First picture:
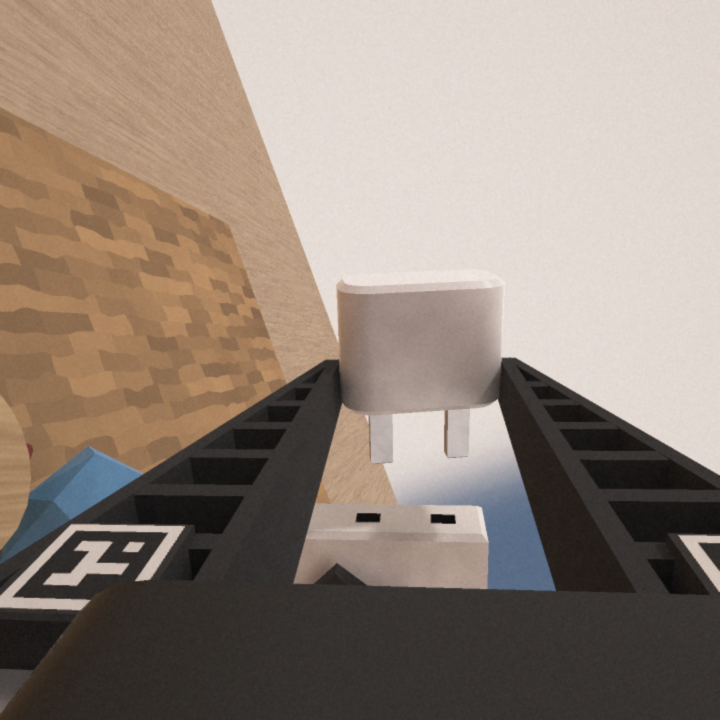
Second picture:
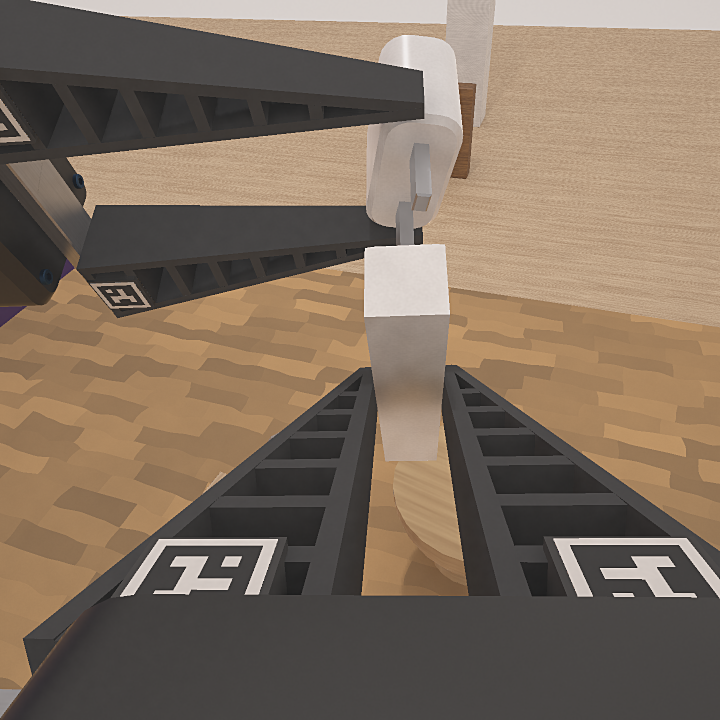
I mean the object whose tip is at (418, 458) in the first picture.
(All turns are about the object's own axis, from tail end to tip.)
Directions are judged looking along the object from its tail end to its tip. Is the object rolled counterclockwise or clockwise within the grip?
Counterclockwise
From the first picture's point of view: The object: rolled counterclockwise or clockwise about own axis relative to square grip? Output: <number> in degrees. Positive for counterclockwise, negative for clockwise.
12
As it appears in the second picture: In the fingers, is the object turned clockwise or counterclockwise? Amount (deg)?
Clockwise, 12 degrees
